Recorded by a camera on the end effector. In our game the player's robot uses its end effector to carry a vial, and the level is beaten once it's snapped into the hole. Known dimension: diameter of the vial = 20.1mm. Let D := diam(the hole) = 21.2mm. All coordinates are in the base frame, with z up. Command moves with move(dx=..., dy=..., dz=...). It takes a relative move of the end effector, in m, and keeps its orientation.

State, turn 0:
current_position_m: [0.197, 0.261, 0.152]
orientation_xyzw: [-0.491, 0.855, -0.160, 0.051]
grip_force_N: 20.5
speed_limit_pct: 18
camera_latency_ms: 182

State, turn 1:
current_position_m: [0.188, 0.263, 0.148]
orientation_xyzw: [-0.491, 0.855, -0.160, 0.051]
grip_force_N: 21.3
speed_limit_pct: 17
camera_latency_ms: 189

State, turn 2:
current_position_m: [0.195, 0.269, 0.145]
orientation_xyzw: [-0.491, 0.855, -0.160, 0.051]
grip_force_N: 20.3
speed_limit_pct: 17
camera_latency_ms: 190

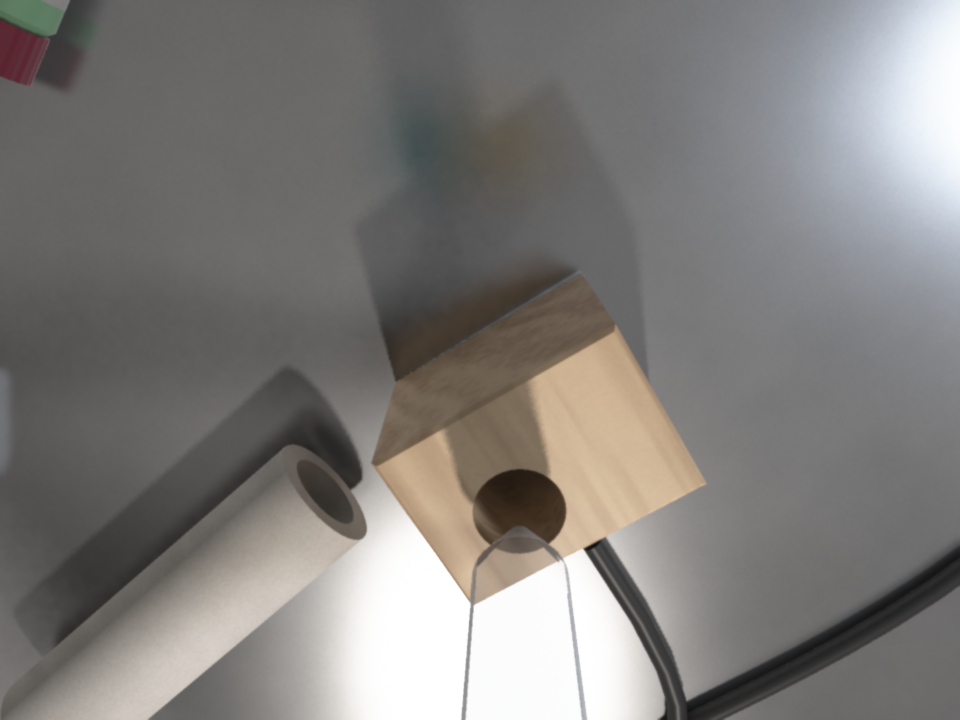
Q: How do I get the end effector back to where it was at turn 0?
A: move(dx=0.002, dy=-0.008, dz=0.007)

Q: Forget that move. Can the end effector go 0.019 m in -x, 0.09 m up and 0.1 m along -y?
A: move(dx=-0.019, dy=-0.100, dz=0.090)
